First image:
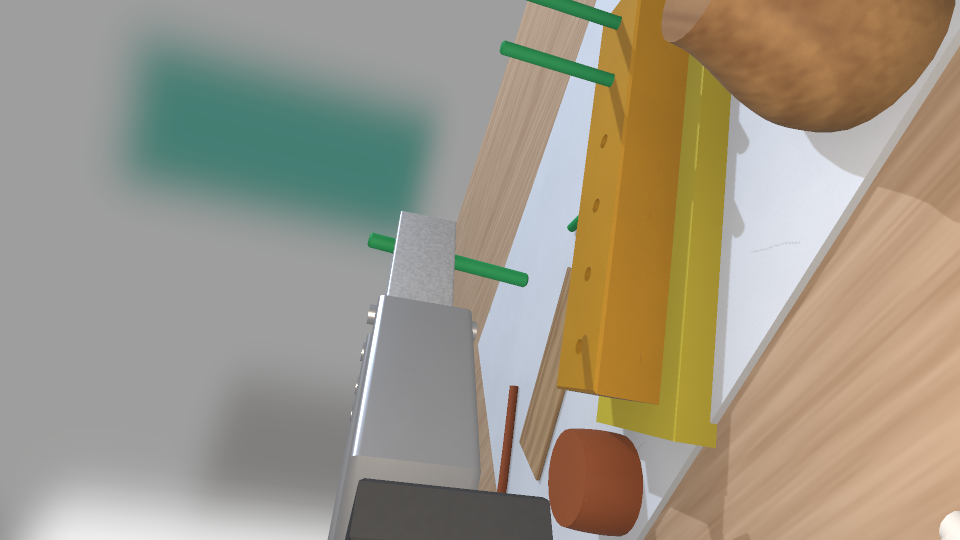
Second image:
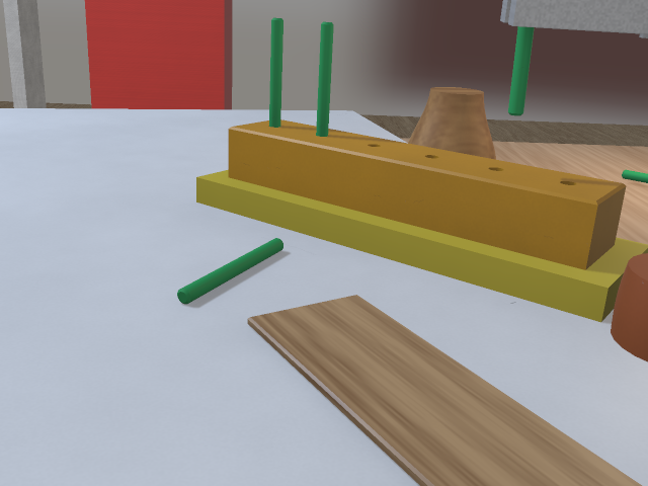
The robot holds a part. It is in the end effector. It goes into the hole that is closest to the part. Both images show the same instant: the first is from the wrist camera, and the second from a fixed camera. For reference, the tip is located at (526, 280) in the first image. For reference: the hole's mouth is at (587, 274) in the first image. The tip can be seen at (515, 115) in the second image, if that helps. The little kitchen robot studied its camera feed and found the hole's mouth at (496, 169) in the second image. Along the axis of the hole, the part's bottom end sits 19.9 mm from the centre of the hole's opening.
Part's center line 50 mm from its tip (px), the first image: (383, 243)
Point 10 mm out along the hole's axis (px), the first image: (560, 268)
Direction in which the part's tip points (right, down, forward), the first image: [0.94, 0.25, 0.23]
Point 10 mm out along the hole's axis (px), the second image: (500, 140)
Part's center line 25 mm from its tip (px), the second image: (525, 35)
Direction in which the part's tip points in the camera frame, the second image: [-0.04, 0.96, 0.29]
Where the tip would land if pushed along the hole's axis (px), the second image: (507, 174)
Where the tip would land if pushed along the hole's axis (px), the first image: (580, 292)

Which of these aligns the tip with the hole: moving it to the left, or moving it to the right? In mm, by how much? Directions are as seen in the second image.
Left, 4 mm

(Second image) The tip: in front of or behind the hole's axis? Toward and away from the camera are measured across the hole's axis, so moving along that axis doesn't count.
In front

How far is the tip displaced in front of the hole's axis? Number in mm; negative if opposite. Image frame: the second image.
6

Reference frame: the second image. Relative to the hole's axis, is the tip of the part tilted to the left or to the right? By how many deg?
Right, 1 degree
